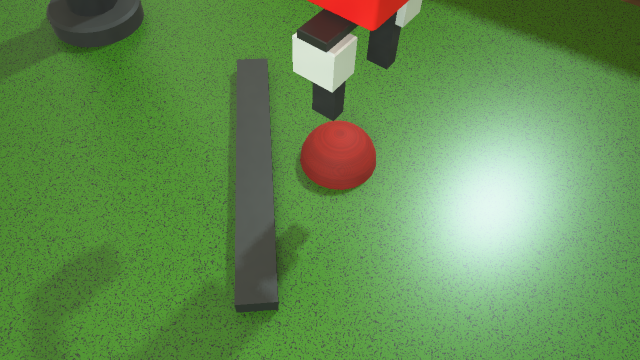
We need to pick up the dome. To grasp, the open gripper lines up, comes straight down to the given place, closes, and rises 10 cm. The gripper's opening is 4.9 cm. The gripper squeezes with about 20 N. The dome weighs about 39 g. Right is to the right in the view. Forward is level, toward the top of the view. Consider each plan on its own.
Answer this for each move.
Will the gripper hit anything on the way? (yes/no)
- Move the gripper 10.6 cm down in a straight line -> yes
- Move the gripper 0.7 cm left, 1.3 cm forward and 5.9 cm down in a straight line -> no
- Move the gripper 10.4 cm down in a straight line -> yes
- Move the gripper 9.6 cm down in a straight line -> yes
